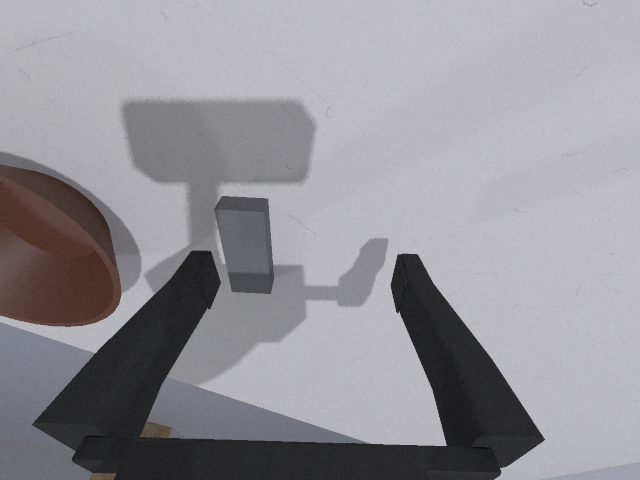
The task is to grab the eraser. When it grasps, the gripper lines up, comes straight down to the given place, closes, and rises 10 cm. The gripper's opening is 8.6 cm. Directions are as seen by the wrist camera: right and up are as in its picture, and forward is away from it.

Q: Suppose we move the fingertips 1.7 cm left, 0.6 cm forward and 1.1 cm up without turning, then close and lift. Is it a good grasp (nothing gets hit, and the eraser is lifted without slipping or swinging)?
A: No.

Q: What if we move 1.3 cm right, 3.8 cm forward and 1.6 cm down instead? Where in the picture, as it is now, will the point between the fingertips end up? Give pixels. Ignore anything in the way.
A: [329, 287]

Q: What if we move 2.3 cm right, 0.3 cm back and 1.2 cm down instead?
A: [351, 295]
